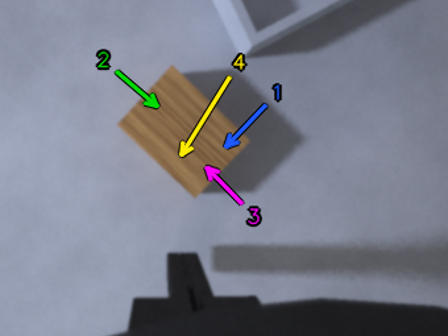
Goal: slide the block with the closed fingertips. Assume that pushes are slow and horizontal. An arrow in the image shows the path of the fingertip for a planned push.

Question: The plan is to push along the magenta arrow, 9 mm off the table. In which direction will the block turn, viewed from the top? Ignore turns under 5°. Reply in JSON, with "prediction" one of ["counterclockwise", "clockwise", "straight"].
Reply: {"prediction": "straight"}
